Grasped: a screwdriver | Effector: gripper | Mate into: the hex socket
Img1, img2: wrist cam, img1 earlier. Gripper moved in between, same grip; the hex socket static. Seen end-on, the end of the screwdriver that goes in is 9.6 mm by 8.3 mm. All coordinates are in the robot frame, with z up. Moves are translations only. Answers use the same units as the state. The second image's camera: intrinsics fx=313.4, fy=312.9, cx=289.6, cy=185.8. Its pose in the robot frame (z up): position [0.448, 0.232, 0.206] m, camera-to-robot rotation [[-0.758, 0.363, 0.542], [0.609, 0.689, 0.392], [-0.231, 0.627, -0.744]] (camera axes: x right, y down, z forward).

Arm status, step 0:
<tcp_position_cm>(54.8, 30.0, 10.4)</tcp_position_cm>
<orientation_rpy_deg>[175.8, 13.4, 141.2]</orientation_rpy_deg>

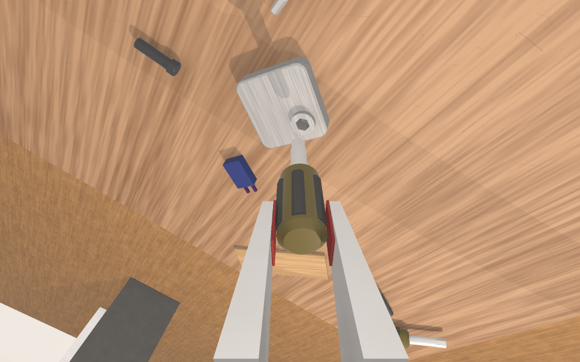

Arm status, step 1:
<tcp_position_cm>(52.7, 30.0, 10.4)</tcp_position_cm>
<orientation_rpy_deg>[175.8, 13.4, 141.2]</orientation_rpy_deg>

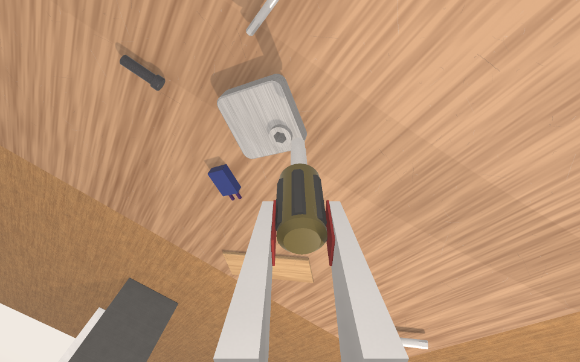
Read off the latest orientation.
[175.8, 13.4, 141.2]
